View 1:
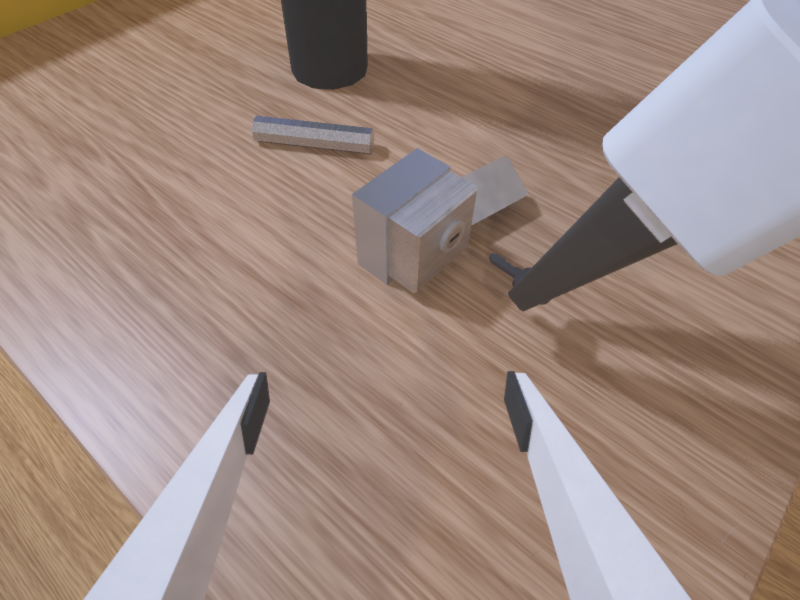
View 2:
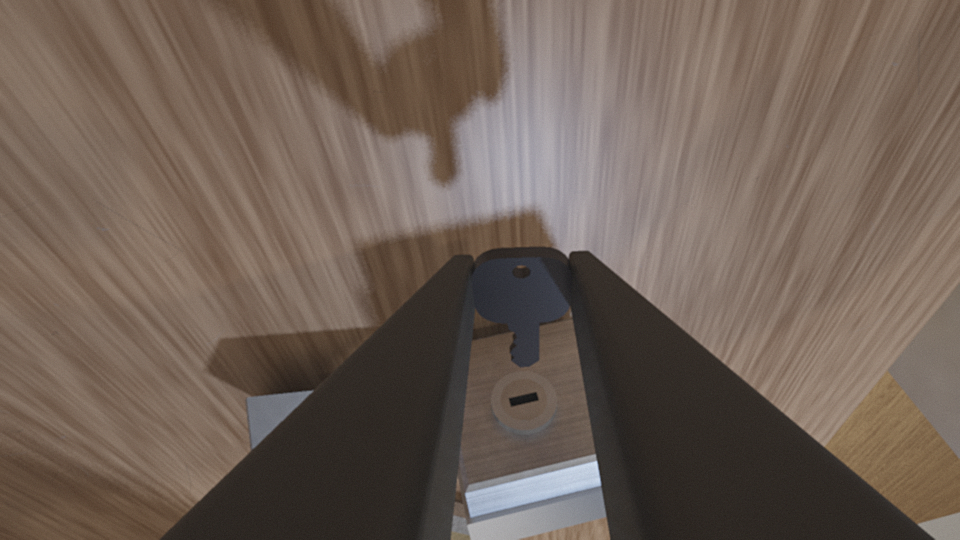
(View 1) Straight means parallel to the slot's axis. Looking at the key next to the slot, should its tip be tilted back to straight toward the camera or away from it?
Its tip should be tilted back away from the camera.

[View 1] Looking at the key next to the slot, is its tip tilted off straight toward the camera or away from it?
Its tip is tilted off toward the camera.

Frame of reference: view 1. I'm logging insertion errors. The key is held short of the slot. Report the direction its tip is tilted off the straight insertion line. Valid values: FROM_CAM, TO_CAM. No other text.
TO_CAM

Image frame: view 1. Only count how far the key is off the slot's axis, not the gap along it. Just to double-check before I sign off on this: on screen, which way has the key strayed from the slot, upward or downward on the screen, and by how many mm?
Upward, 2.4 mm

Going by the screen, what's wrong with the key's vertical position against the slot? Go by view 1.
It's high

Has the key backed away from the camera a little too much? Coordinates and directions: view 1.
No

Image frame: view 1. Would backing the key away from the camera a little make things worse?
No

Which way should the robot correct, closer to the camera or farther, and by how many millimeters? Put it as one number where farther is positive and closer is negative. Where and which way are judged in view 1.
+2.2 mm
